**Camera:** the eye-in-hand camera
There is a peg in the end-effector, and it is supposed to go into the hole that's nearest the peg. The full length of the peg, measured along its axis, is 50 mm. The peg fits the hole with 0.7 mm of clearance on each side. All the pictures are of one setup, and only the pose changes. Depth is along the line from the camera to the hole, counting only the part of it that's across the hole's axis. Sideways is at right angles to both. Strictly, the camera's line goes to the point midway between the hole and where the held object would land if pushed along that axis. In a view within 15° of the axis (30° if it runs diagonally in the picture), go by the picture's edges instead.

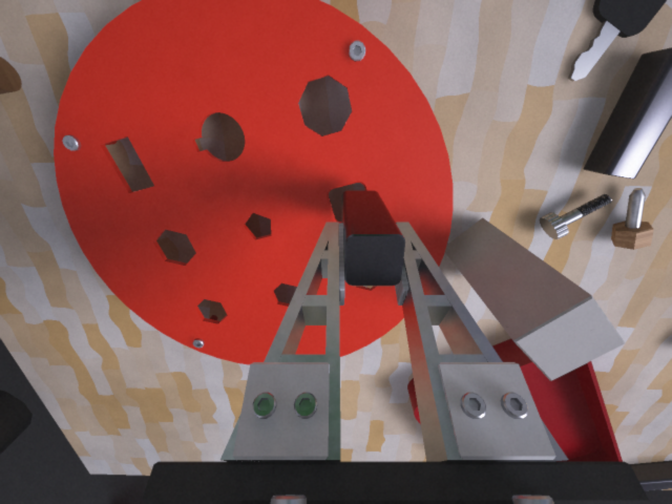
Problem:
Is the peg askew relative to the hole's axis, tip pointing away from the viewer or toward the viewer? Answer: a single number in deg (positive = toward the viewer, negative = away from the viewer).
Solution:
-1
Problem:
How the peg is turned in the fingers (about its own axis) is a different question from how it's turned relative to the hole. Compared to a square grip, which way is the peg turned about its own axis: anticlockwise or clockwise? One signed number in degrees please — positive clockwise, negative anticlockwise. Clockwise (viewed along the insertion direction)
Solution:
0
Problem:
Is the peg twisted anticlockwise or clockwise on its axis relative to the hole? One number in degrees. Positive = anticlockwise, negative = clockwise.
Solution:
-15
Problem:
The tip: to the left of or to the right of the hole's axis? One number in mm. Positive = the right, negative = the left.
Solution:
4.4

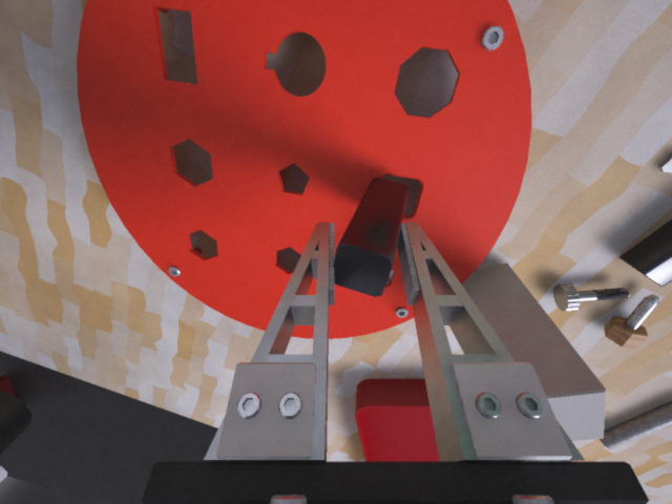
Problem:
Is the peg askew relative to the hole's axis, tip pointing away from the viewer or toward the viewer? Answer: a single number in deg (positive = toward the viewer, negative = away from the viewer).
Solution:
4
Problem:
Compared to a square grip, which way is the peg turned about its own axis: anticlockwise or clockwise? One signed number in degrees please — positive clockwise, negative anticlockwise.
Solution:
8
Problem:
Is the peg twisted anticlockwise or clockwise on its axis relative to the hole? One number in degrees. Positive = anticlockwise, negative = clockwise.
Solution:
-2
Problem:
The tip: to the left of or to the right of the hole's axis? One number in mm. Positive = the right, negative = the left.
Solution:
-4.8

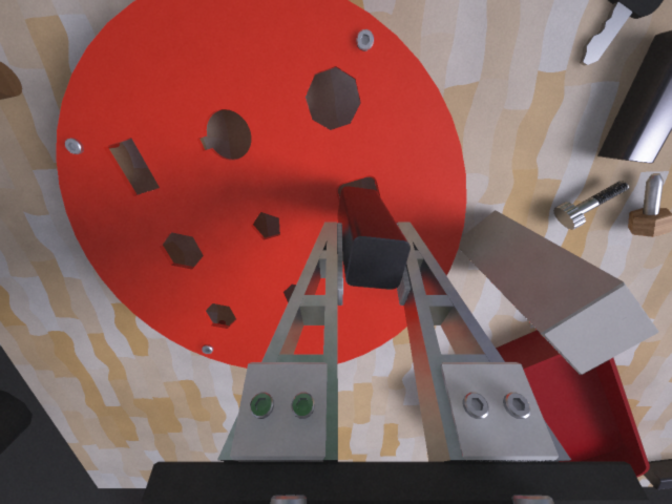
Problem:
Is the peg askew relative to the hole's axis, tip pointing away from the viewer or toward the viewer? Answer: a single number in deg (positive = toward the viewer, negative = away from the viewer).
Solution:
3
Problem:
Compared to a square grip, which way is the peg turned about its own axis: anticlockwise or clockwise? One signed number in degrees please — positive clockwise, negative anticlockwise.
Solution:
8
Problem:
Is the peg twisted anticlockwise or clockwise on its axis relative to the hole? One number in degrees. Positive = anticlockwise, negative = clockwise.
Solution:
-25
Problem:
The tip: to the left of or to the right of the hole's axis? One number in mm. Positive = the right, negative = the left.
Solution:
-1.8

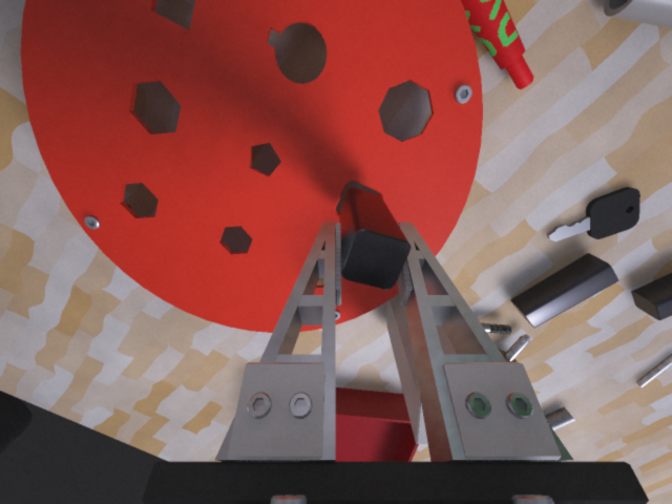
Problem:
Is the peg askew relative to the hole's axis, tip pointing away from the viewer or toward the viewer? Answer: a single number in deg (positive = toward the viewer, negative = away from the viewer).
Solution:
0
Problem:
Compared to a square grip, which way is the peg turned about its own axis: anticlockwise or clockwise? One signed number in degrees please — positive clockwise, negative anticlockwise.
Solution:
16
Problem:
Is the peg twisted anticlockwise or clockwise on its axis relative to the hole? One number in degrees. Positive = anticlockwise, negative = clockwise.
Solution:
9
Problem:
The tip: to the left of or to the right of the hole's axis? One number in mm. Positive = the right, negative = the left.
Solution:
0.4

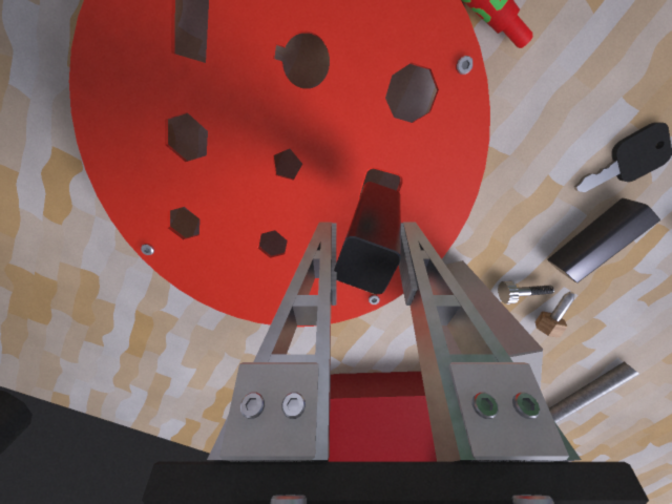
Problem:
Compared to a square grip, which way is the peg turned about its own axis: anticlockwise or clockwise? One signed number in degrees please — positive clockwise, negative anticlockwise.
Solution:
16
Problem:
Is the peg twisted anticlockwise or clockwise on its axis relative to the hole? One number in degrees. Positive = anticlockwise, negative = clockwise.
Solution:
-2
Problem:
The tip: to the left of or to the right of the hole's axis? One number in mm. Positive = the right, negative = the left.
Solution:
-3.9

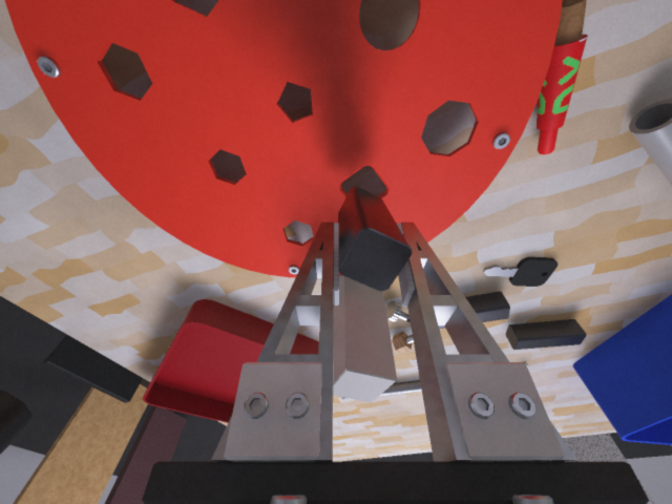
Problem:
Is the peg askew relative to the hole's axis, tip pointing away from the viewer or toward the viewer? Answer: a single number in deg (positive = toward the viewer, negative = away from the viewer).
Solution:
-14
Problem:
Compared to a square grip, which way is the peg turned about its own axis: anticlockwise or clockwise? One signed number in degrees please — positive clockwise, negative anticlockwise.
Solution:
26
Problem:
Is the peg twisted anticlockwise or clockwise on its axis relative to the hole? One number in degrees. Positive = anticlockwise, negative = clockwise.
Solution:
26
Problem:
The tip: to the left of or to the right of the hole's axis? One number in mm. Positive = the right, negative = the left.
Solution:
-2.7

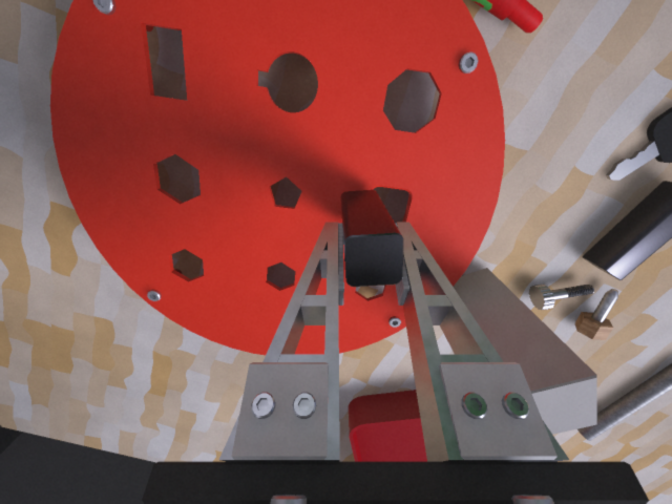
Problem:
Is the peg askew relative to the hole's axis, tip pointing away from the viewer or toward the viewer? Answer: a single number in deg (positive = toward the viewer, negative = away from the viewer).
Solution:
0
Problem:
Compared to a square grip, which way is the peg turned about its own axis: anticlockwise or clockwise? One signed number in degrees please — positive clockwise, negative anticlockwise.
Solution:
-4
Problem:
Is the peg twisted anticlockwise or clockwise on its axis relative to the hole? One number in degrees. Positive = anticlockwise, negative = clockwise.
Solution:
12
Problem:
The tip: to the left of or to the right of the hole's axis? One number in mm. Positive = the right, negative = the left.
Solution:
-11.5

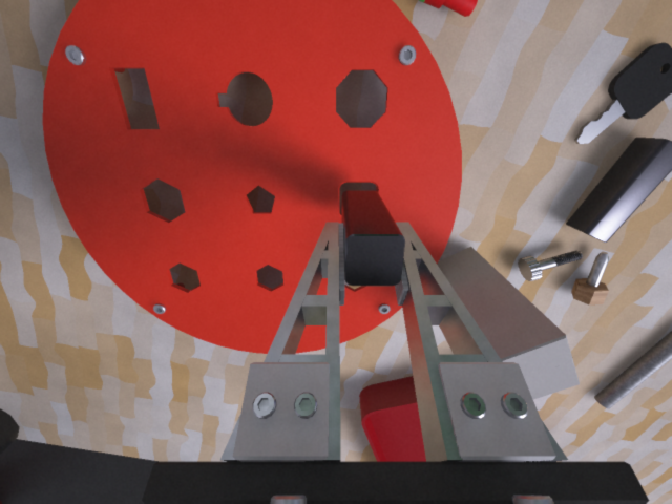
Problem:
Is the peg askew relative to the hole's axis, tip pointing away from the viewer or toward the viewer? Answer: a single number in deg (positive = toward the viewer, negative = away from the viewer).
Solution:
0
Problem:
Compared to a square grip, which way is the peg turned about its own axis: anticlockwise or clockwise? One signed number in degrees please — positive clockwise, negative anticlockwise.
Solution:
0
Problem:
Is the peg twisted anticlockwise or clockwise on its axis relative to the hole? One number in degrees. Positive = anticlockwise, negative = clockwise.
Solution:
0
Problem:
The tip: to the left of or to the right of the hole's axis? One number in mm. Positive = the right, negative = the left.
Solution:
0.0
